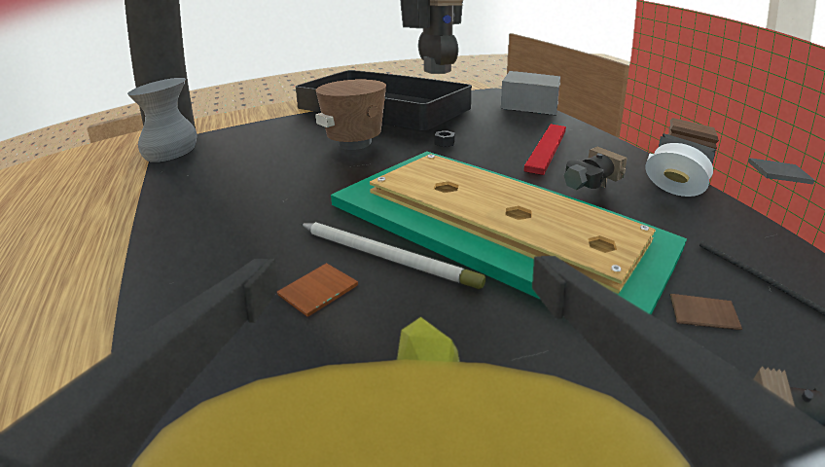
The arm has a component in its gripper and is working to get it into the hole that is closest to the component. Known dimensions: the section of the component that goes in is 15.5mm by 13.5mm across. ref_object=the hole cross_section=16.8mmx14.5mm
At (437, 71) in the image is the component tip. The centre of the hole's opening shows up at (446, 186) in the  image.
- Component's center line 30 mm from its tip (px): (437, 19)
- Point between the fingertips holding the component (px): (433, 25)
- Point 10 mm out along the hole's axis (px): (446, 171)
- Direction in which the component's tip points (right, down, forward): [0.01, 0.85, 0.53]
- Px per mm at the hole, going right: 1.6
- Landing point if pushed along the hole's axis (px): (437, 182)
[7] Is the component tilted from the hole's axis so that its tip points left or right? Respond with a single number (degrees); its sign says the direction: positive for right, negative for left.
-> 0
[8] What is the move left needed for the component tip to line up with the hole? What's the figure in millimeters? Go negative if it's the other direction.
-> -5.7
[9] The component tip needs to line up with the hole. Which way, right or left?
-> Right
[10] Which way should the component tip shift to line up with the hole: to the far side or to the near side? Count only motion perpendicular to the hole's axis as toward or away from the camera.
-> Near side
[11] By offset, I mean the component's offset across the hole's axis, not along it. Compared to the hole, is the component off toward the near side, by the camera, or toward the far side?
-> Toward the far side, 5.8 mm.
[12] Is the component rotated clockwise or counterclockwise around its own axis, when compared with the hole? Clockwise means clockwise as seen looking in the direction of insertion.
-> Clockwise
